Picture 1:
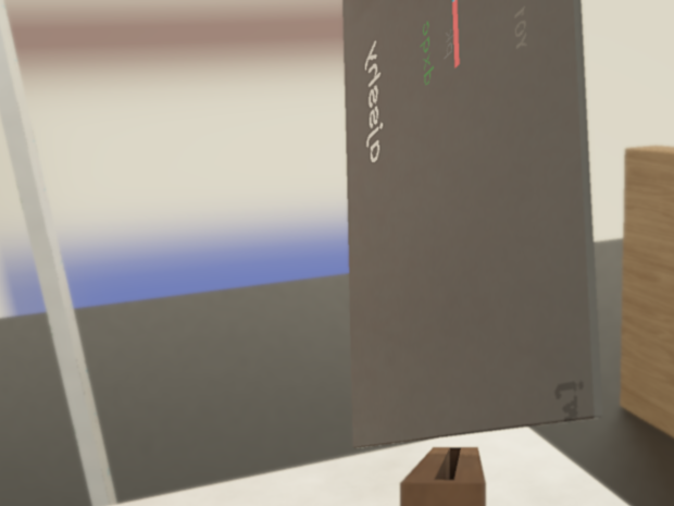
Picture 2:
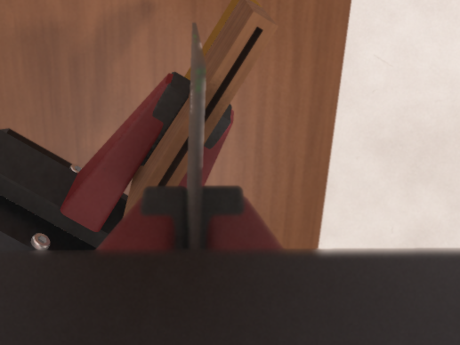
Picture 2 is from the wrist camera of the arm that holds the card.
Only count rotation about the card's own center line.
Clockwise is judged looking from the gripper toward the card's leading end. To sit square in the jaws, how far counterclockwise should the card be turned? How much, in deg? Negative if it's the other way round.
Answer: 2

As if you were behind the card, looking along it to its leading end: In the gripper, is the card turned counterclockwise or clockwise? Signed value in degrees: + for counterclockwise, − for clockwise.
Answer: -2

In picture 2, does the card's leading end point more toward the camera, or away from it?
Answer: away
